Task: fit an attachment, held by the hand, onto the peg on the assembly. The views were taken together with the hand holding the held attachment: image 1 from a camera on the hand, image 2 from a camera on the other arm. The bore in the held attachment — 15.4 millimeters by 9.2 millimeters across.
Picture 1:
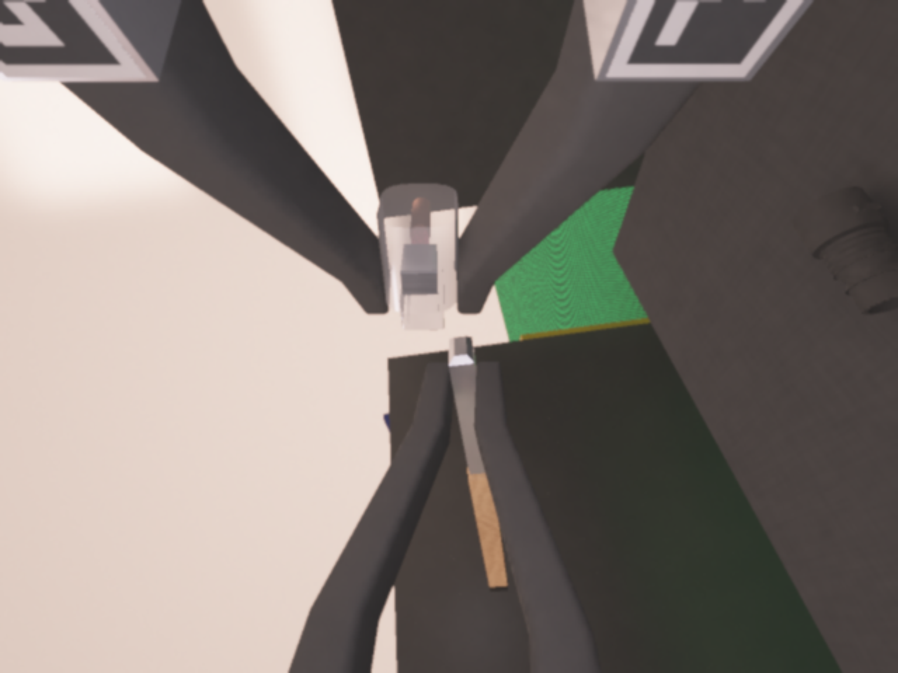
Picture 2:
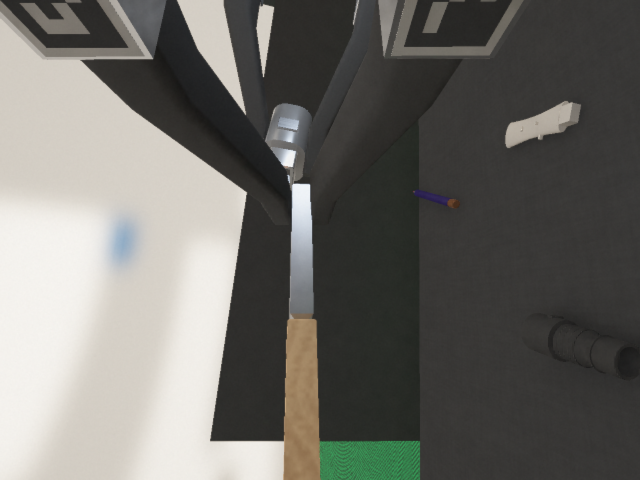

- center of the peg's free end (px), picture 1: [460, 345]
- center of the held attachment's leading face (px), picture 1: [423, 311]
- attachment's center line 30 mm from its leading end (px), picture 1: [419, 223]
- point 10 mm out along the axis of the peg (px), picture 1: [455, 320]
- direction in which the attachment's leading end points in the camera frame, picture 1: [0.00, 0.77, 0.64]
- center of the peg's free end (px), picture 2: [301, 191]
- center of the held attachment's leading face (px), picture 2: [280, 178]
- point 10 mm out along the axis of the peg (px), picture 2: [301, 175]
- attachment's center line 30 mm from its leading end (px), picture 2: [290, 135]
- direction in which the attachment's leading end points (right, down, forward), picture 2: [-0.12, 0.88, -0.45]
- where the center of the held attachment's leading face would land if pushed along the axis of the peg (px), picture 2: [279, 196]
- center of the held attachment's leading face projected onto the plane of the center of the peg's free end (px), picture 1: [430, 340]

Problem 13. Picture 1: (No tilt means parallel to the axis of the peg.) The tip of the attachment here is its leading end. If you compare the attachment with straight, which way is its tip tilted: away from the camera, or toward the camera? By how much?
Away from the camera, 5 degrees

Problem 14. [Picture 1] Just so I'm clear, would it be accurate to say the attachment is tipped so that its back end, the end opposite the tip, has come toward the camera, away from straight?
Yes

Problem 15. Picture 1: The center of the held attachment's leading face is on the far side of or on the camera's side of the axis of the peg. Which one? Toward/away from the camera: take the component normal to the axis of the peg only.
far side

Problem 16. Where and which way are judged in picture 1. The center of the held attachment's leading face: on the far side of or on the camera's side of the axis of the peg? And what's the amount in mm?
far side, 5.9 mm

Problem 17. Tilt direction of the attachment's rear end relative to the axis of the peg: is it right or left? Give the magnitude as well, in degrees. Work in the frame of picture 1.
right, 8°

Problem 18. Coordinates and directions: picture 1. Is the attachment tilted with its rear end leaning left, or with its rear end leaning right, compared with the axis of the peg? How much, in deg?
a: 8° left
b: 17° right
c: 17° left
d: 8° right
d
